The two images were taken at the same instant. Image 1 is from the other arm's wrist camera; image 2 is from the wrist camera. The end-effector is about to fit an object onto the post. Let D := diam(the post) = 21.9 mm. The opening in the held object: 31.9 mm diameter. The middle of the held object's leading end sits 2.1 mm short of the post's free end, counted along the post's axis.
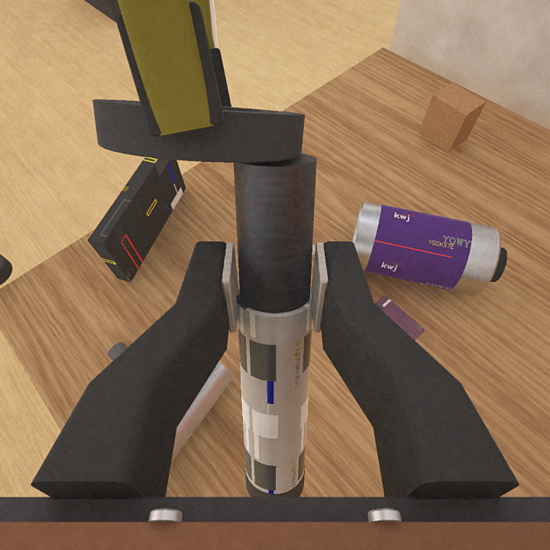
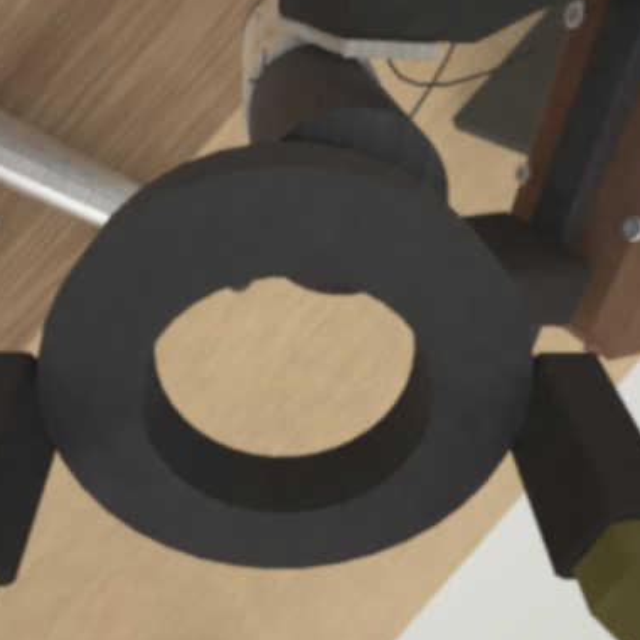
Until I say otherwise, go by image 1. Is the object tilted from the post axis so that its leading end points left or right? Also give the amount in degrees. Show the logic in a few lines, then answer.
Leading end at (204, 147)
10 mm back along its center line: (204, 106)
If it were straight, that would be at (201, 106)
The difference has a component of 2.7 px right
At about 3.87 px/mm, that's 2.7 / 3.87 = 0.7 mm
Its back end leans asin(0.7 / 10) = 4° that way, so its leading end points left
So: 4° left

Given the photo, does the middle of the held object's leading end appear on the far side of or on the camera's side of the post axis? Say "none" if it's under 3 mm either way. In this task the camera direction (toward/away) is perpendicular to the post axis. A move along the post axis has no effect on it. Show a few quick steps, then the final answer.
Image 1: leading end at (204, 147), post at (274, 158)
Image 2: leading end at (285, 359), post at (349, 210)
Let g be the gap along the axis, d the offset away from image 1's camera, and s the offset to the right in image 1
s ≈ -18.6 mm
In image 1 it looks 3.0 mm out along the axis: 0.99 g + 0.17 d + 0.02 s = 3.0
In image 2 it looks -13.8 mm across the axis (right is positive): -0.92 d + 0.39 s = -13.8
Solving: g = 2.2 mm, d = 7.1 mm
So: Far side

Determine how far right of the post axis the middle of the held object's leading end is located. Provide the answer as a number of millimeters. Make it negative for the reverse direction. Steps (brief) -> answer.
Leading end at (204, 147), post at (274, 158)
Gap along the axis ≈ 2.1 mm
Pushed straight on, it lands at (205, 155)
Its miss has a component of 69.6 px left
Scale that way ≈ 3.73 px/mm
Offset = 69.6 / 3.73 = 18.7 mm
So: -18.7

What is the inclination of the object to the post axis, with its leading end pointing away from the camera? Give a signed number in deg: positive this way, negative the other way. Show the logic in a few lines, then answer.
If it were straight, the object would be seen about 82° from end-on
It's seen about 83° from end-on
Its back end leans 83 - 82 = 1° away from the camera, so its leading end points towards the camera
So: -1
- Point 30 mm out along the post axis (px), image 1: (274, 21)
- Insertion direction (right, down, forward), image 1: [0.00, 0.89, 0.45]
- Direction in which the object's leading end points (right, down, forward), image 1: [-0.07, 0.91, 0.42]
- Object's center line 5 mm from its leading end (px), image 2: (286, 382)
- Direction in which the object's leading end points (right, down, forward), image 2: [-0.03, -0.49, 0.87]
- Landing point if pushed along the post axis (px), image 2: (284, 349)

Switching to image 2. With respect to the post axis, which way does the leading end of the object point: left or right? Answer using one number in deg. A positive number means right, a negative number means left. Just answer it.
1

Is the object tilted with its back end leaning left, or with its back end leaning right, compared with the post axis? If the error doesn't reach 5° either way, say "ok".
ok

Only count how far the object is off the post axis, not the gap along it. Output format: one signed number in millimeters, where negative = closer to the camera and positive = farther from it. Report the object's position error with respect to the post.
16.9

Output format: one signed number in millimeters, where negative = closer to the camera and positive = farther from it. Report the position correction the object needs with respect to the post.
-16.9
